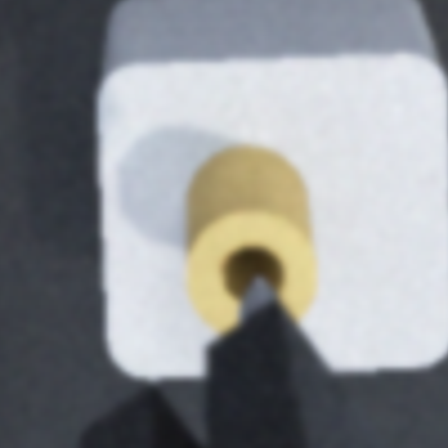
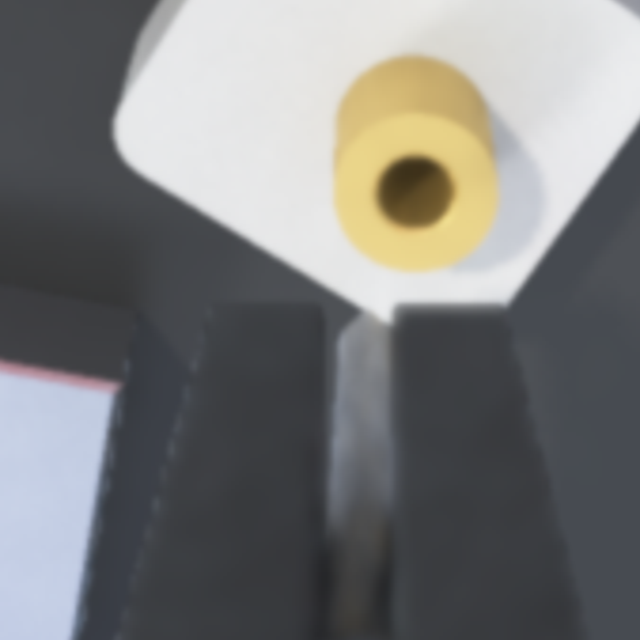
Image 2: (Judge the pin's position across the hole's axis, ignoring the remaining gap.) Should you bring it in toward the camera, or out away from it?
In toward the camera

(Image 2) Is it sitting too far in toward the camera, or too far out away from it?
Too far out away from it

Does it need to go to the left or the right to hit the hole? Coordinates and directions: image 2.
right
